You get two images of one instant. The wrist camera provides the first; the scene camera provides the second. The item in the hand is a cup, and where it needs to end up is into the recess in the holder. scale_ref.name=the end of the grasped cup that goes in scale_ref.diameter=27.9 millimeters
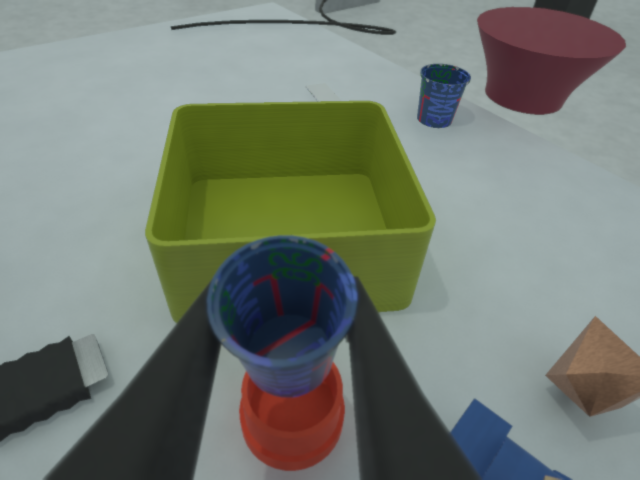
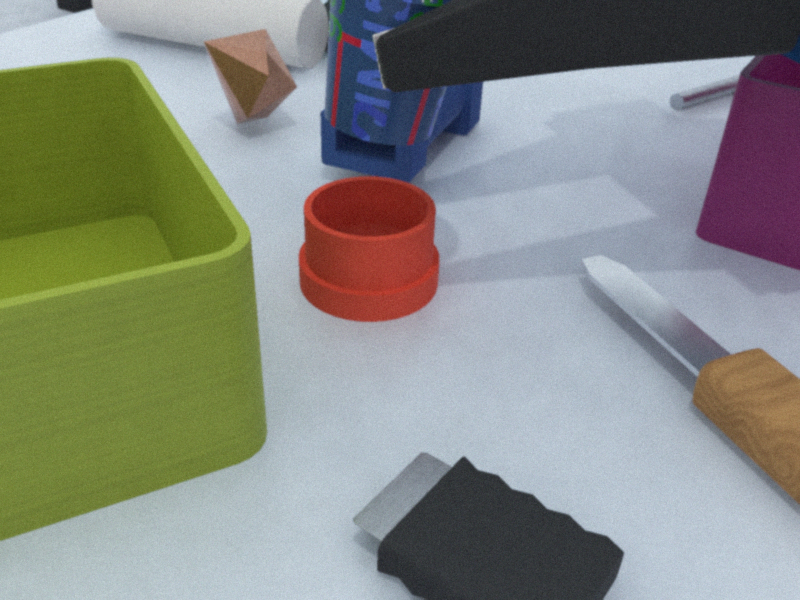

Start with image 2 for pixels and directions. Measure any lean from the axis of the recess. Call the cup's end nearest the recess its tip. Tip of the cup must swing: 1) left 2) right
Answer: 2
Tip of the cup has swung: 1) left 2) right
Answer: 1
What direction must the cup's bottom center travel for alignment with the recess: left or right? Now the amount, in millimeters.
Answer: 1.9 mm left
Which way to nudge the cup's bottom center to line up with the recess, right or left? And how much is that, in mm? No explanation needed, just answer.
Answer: 1.9 mm left
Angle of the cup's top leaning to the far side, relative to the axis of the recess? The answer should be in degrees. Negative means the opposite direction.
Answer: 1
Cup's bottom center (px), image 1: (289, 353)
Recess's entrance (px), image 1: (292, 386)
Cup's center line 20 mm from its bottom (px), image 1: (285, 324)
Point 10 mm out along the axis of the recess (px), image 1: (292, 372)
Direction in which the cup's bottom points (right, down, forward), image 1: [-0.01, 0.60, 0.80]
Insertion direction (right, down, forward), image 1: [-0.04, 0.72, 0.70]
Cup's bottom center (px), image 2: (378, 121)
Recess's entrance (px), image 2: (369, 206)
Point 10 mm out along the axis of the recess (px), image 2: (370, 173)
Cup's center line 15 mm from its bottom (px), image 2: (389, 64)
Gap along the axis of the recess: 25.0 mm
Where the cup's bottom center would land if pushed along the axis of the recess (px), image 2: (376, 207)
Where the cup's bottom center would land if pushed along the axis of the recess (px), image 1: (289, 390)
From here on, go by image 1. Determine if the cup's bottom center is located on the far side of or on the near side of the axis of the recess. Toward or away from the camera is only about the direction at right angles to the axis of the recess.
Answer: Near side
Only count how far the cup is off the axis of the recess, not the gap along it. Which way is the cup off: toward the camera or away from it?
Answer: Toward the camera, 1.6 mm.
